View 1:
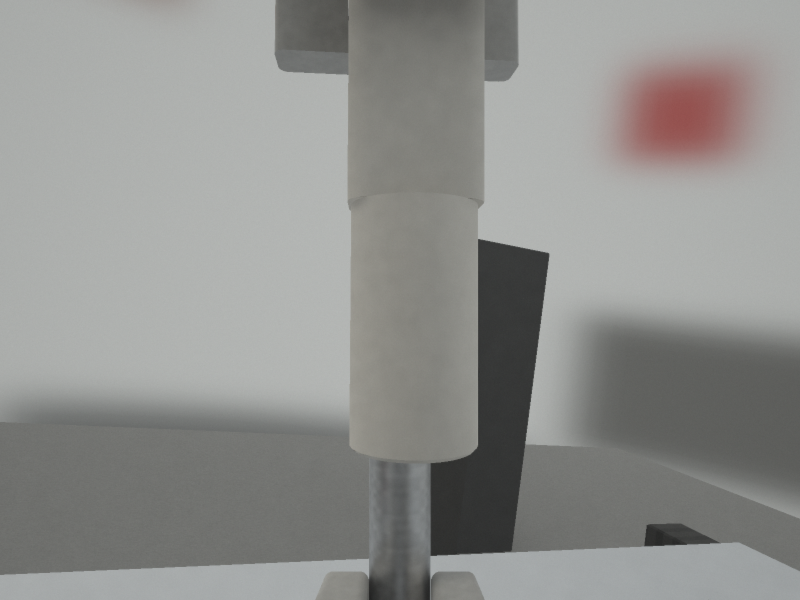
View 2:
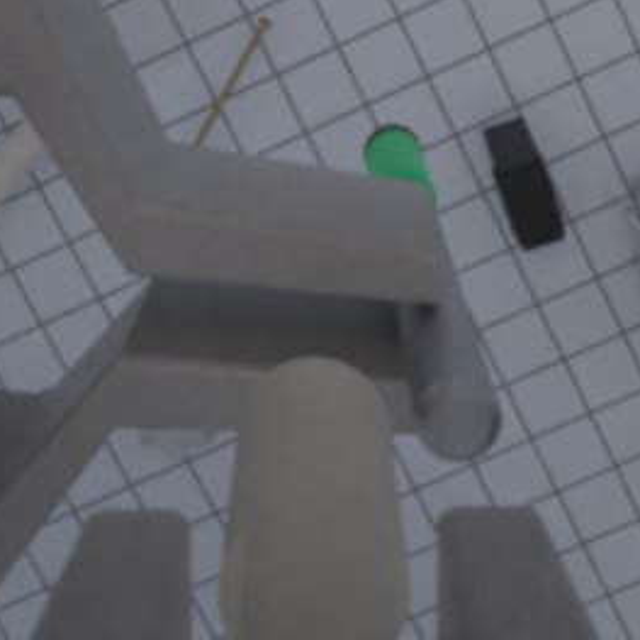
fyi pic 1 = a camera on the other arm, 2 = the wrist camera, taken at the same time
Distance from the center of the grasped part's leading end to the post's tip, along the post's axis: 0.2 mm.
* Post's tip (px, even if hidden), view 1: (399,423)
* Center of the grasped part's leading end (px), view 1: (413,446)
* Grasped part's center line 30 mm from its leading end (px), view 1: (415,74)
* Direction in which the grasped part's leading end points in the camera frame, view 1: [-0.01, 1.00, -0.03]
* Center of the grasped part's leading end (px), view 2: (313,430)
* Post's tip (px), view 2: (459,425)
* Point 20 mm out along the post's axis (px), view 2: (500,591)
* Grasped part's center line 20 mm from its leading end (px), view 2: (314,601)
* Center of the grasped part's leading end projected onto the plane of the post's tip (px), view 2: (313,428)
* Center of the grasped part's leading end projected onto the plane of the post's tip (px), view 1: (413,449)

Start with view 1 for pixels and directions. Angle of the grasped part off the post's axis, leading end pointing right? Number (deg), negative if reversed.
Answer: 0

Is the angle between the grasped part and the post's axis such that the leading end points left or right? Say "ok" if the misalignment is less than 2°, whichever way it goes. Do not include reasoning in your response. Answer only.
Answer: ok

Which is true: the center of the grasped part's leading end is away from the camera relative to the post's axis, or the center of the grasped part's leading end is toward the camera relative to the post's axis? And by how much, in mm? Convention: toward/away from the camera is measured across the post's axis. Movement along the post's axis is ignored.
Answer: Toward, 9.8 mm

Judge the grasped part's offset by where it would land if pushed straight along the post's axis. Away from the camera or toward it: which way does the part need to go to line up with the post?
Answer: away

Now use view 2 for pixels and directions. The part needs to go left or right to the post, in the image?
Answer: Right

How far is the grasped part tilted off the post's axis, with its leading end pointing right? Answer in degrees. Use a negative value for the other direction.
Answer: 0
